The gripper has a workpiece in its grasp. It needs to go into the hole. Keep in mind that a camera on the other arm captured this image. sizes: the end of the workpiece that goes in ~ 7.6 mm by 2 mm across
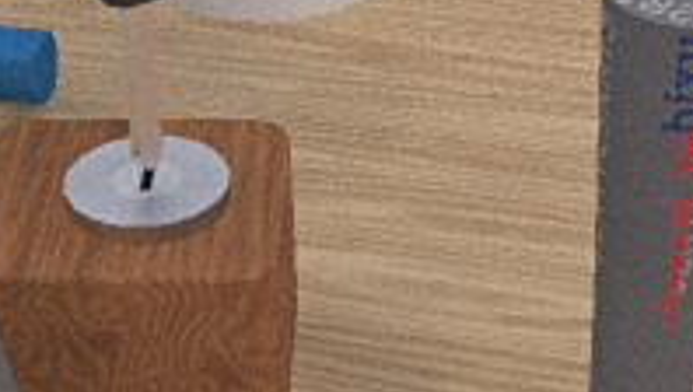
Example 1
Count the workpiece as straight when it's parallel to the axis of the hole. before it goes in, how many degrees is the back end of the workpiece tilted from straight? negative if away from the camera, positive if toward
-14°

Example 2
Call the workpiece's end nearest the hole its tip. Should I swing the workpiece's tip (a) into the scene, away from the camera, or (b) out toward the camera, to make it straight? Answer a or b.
a

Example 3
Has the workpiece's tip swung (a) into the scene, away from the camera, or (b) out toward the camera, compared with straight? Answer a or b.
b

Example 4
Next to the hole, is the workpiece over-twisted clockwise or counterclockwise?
clockwise

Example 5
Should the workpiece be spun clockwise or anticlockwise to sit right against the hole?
anticlockwise

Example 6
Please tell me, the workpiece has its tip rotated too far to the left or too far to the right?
Too far to the left.
